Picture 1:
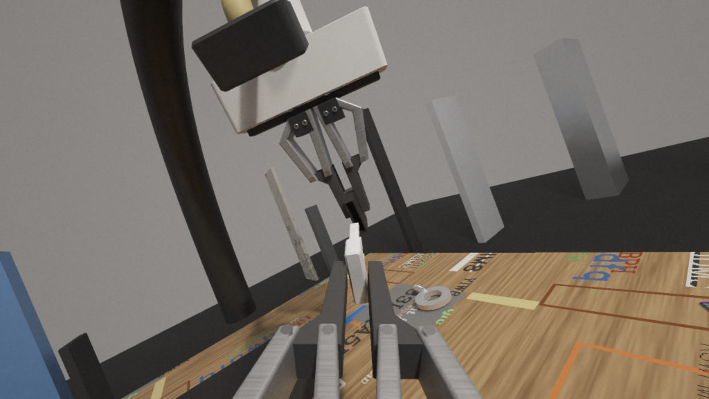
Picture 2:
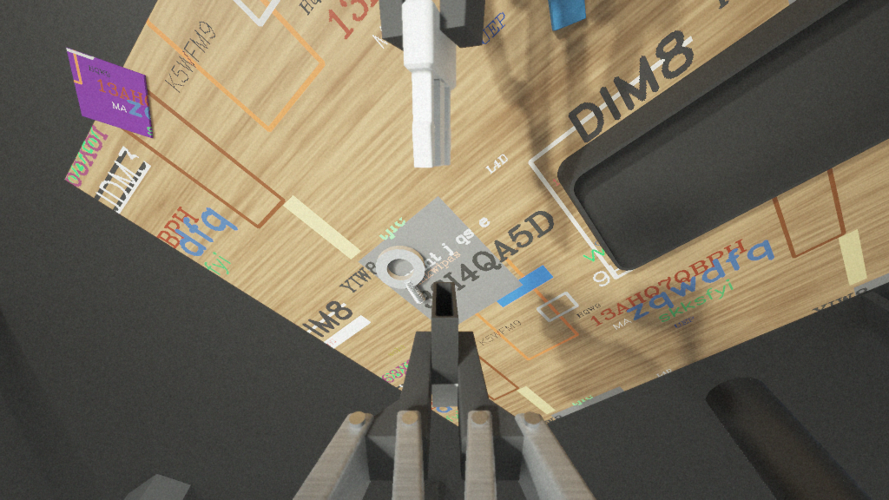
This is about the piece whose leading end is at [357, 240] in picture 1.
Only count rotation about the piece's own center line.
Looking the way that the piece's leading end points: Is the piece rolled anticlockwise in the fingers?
Yes
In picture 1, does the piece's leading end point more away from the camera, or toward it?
Away
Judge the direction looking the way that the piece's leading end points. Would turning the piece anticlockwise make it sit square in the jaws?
No
